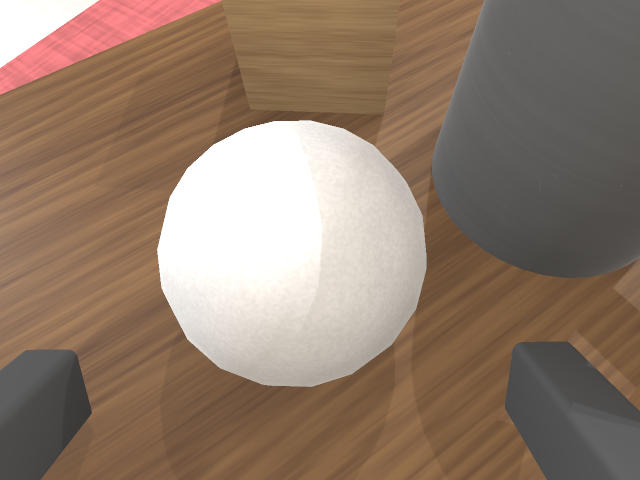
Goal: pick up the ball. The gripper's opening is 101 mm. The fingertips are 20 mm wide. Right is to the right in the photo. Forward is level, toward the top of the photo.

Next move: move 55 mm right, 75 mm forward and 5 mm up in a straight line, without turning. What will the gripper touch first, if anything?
The mug
